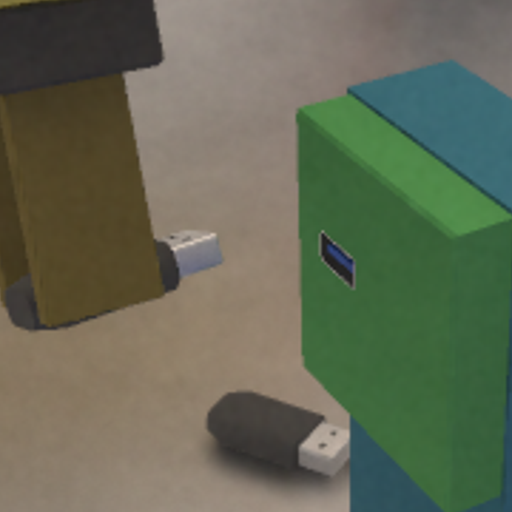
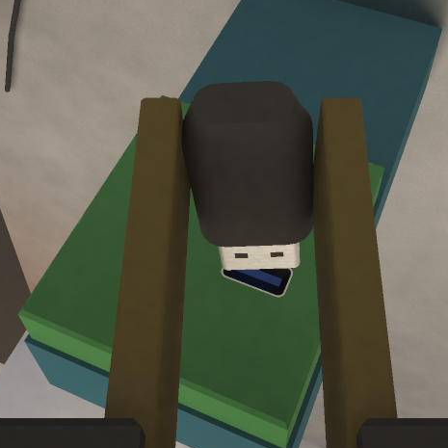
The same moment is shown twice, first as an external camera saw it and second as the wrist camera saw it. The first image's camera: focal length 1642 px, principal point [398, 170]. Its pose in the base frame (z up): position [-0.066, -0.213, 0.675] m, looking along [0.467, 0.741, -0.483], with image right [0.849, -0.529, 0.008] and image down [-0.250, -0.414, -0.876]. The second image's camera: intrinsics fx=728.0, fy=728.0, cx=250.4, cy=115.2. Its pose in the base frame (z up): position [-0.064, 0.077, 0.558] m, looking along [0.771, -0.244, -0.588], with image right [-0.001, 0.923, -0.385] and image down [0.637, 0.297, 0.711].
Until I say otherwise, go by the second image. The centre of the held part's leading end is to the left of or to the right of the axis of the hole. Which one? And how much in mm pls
Right, 1 mm
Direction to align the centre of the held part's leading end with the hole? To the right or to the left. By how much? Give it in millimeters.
Left, 1 mm
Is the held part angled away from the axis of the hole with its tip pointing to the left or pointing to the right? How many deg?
Right, 4 deg
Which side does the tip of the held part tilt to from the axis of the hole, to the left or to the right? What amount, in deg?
Right, 4 deg
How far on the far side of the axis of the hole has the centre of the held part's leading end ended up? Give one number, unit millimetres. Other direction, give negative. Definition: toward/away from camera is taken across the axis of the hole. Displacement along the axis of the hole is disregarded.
-11
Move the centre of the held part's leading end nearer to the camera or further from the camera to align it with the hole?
Further
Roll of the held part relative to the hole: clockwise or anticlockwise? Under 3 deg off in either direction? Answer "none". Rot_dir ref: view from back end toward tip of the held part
Anticlockwise
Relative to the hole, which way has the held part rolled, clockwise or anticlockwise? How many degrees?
Anticlockwise, 23 deg
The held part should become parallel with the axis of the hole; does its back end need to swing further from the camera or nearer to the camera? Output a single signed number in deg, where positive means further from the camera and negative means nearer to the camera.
-1
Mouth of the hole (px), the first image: [337, 260]
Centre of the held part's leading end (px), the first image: [205, 246]
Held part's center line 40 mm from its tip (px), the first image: [26, 307]
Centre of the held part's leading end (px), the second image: [260, 253]
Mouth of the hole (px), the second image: [256, 272]
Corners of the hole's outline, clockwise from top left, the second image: [233, 248], [292, 270], [281, 297], [221, 274]
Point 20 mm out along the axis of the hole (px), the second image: [257, 225]
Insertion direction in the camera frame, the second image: [0.00, 0.64, 0.77]
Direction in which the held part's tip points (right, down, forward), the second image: [0.07, 0.65, 0.76]
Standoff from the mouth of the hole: 29 mm
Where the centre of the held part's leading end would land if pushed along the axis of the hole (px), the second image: [259, 319]
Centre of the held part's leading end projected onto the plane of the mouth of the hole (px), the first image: [326, 210]
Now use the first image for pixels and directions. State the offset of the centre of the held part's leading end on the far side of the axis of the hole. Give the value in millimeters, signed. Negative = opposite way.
-2
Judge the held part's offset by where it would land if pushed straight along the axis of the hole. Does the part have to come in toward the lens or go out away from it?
out
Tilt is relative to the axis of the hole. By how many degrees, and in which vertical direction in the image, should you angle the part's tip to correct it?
2° down
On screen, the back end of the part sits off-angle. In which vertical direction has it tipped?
Down
